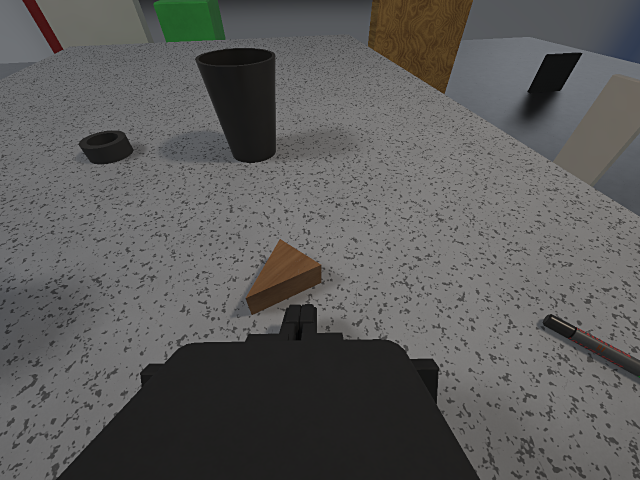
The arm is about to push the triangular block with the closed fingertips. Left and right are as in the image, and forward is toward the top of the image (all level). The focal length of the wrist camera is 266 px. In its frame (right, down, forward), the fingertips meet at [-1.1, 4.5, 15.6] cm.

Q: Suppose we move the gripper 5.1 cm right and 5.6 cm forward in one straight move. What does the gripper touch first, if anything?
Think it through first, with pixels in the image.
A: Path of the gripper's tip: [301, 316] to [375, 245]
Height above the table: 1.5 cm to 1.5 cm
Nothing is in the way.
Answer: Nothing

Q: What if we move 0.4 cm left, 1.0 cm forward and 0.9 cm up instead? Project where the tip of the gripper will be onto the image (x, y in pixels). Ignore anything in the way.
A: [295, 293]

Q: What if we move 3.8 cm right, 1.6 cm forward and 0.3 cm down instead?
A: [363, 296]

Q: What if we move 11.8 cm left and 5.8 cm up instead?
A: [20, 251]

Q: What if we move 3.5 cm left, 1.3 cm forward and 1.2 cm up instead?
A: [241, 285]
